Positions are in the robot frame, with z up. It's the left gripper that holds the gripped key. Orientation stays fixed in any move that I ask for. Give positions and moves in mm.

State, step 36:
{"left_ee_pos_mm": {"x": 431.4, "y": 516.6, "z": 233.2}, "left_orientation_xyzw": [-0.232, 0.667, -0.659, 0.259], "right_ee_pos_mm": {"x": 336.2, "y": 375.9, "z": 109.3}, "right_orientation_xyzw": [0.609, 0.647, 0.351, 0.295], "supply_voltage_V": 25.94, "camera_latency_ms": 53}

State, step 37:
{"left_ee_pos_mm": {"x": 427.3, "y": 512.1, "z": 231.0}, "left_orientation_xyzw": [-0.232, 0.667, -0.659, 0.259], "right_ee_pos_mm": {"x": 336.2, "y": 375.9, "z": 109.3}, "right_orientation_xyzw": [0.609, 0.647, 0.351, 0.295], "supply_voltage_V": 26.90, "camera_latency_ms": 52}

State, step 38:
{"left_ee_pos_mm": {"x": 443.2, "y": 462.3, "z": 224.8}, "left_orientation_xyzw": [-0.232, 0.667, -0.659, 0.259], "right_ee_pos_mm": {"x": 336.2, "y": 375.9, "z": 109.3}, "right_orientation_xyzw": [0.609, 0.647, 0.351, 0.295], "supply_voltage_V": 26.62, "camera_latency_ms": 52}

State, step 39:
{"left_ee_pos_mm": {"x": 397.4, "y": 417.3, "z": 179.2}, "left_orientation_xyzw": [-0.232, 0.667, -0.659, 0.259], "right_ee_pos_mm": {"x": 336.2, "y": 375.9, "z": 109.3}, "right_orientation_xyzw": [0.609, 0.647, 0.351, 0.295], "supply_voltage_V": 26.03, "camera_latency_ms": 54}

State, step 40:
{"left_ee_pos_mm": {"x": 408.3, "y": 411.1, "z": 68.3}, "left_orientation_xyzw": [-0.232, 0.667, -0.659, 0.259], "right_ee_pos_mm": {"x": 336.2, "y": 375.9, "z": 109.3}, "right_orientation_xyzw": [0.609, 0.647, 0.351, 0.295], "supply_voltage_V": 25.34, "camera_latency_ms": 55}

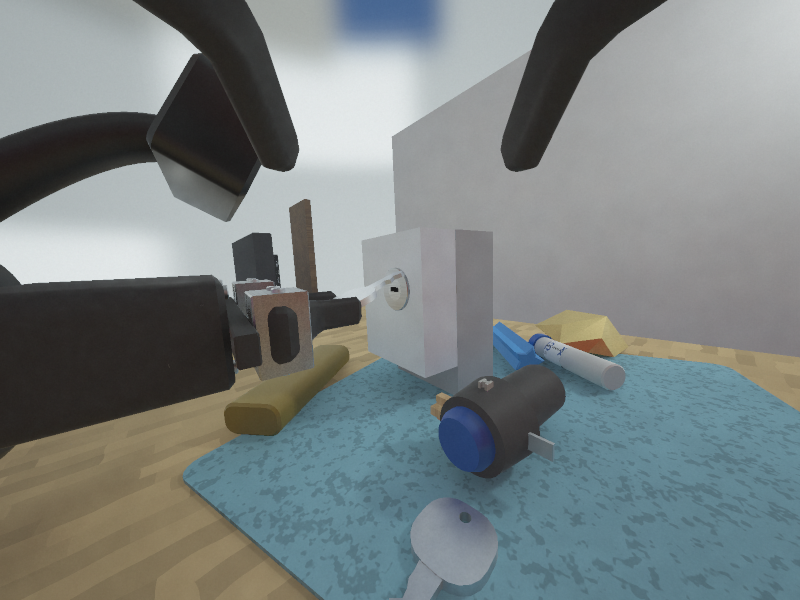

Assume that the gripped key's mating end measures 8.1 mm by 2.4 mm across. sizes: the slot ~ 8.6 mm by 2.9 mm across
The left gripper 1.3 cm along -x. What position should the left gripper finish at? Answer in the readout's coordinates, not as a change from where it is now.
{"x": 395.3, "y": 411.1, "z": 68.3}
